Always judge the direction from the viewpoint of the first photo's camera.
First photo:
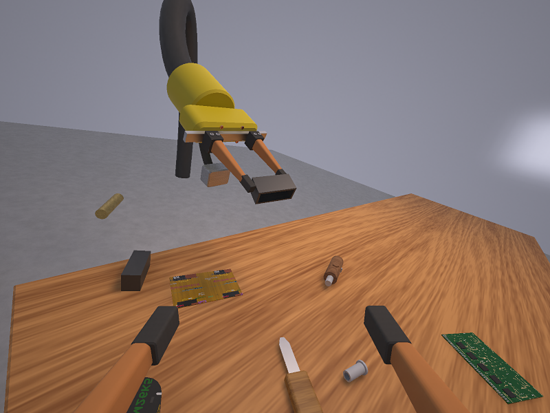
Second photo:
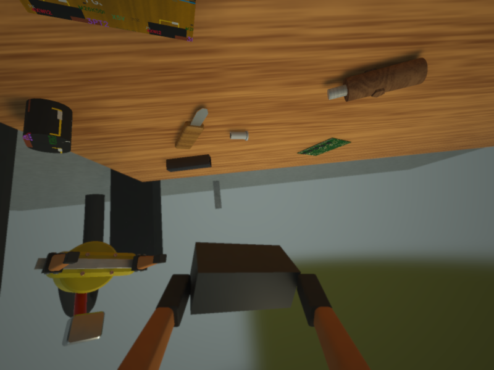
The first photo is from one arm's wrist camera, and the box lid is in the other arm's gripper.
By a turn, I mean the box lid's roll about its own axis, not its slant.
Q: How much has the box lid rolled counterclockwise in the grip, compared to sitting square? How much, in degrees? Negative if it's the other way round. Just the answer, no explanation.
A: 12
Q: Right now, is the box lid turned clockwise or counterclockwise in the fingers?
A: Counterclockwise
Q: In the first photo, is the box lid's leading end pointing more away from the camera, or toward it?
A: Toward
